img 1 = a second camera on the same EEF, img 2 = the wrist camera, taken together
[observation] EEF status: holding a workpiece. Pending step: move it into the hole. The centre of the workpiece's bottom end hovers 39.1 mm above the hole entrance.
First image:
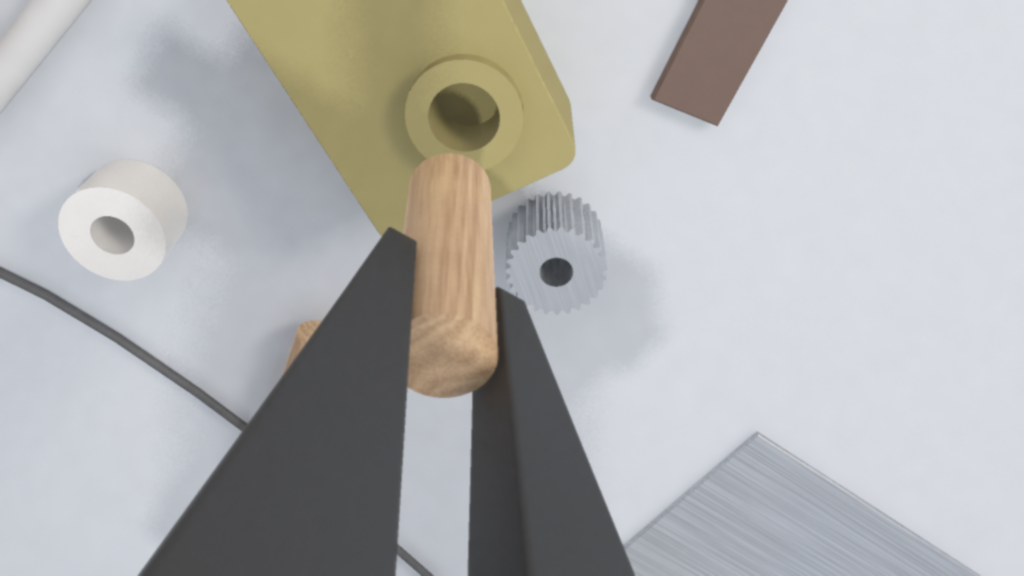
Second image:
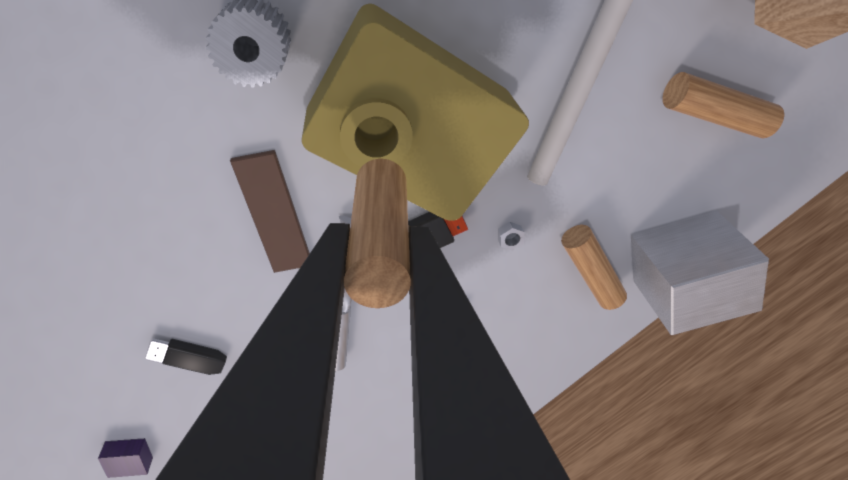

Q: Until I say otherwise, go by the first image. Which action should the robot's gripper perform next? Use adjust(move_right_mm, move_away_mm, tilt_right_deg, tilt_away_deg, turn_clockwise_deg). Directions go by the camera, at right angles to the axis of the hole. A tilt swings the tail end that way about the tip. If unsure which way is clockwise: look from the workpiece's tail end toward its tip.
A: adjust(0.2, -1.1, -4, -2, 0)
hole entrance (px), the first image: (464, 118)
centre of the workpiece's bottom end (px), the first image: (449, 190)
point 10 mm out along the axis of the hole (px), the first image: (461, 133)
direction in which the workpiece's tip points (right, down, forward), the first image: [-0.04, -0.56, 0.83]
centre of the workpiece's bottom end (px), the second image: (381, 181)
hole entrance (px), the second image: (376, 137)
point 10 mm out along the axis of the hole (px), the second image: (377, 148)
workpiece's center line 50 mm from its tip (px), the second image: (377, 270)
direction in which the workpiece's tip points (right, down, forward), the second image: [-0.04, -0.56, 0.83]
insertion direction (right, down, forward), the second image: [-0.11, -0.56, 0.82]
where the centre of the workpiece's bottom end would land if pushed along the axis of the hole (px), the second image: (376, 135)
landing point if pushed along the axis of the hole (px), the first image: (462, 121)
